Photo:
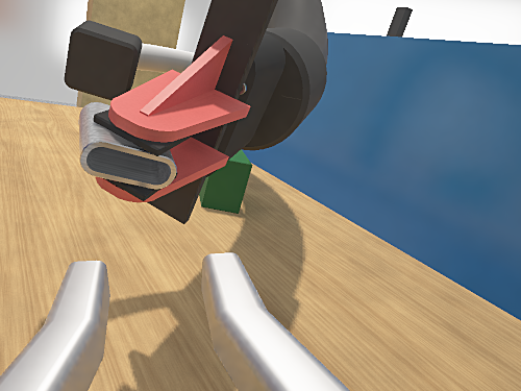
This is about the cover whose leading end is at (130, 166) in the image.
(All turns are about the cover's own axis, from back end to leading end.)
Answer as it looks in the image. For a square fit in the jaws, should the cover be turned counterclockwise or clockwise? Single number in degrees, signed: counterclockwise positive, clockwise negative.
6
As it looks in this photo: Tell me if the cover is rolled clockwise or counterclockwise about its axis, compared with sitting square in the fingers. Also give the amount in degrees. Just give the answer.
6 deg clockwise
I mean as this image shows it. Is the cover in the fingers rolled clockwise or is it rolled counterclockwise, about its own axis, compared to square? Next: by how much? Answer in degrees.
6 deg clockwise
